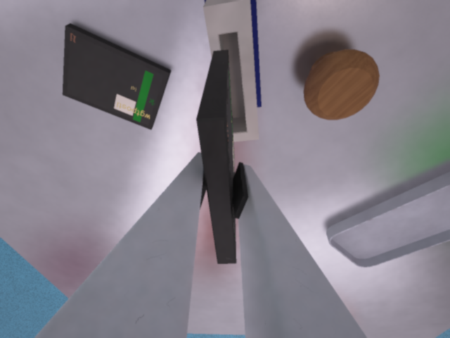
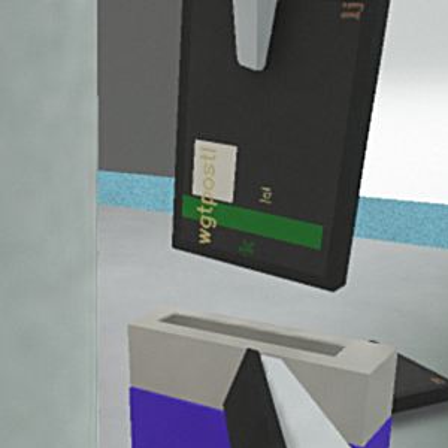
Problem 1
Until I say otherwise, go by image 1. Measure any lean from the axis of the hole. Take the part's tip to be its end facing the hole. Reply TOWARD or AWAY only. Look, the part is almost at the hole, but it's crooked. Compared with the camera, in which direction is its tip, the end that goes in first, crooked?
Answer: AWAY
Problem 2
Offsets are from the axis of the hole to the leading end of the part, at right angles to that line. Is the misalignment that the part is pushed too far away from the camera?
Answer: Yes
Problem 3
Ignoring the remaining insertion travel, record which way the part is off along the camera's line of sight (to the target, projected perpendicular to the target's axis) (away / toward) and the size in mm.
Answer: Away, 2.4 mm
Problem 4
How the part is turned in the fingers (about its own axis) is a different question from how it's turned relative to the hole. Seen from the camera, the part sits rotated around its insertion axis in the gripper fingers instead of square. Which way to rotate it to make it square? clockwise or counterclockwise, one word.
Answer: clockwise
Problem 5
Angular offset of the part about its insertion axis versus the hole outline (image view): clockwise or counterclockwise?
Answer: clockwise
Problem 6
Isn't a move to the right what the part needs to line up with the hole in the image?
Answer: Yes
